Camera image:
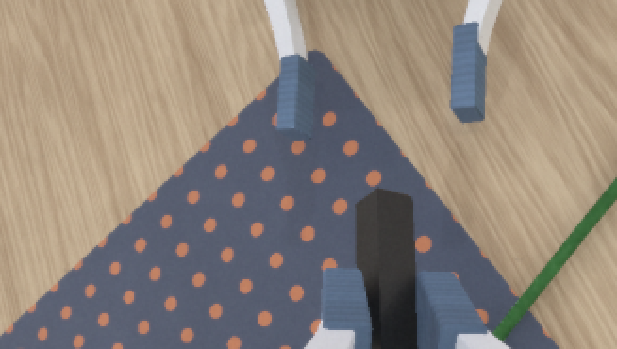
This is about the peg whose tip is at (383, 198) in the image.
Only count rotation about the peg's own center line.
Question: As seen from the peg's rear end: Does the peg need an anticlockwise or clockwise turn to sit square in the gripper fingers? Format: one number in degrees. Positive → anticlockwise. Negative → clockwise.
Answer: 26
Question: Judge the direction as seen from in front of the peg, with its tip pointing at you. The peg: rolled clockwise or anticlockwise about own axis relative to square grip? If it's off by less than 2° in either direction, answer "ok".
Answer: anticlockwise
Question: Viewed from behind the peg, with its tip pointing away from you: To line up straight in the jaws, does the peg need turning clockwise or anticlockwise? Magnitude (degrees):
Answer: 26° anticlockwise
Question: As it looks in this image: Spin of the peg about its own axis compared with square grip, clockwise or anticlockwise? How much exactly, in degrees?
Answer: 26° clockwise
